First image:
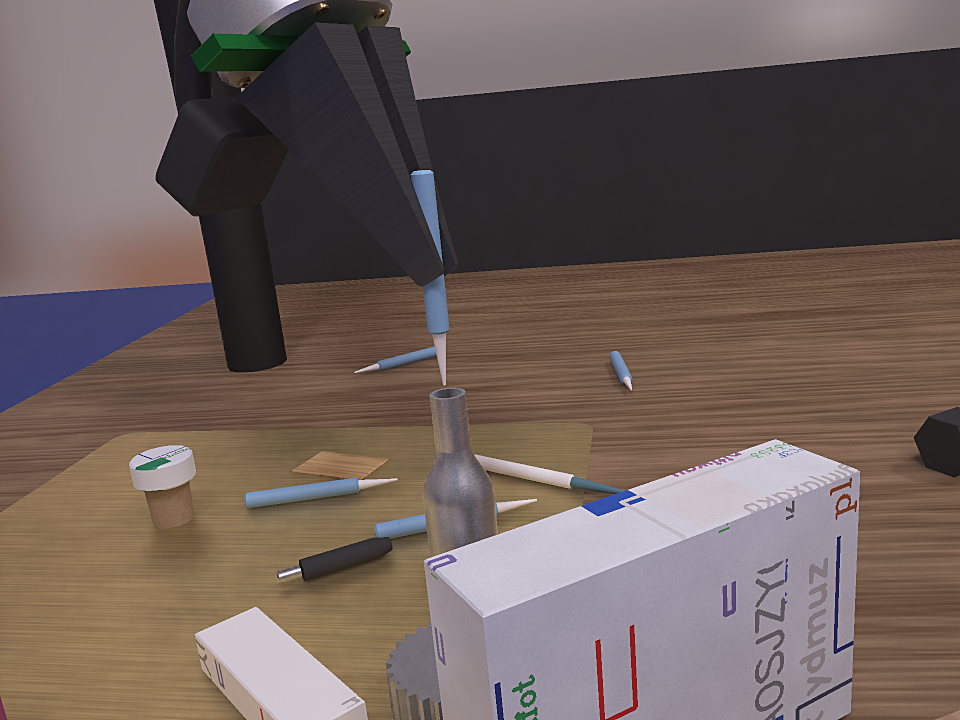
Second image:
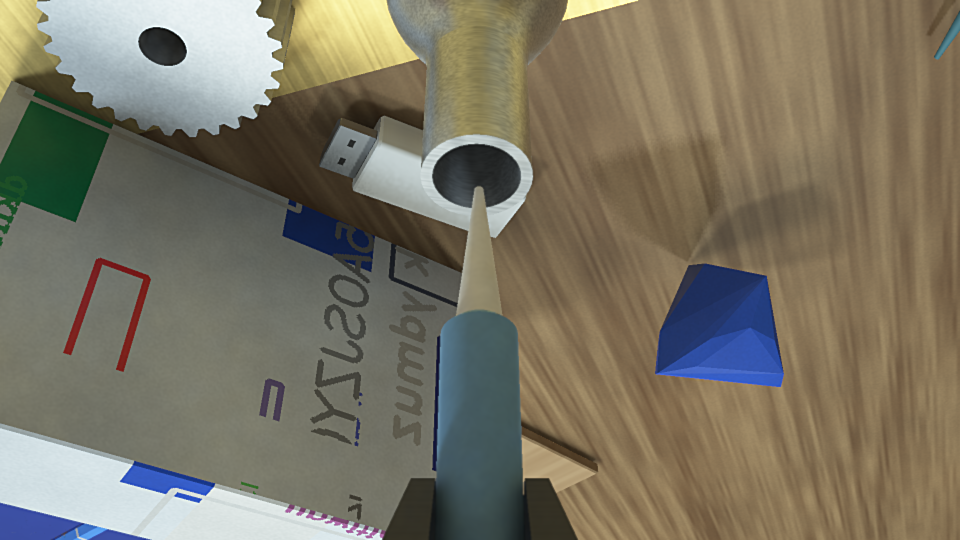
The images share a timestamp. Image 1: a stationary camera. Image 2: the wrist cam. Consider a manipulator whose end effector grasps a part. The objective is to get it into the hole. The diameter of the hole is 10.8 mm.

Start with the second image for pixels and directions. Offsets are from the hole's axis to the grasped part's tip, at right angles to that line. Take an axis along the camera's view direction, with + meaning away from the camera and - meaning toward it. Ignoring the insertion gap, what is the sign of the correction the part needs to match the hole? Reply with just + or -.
+
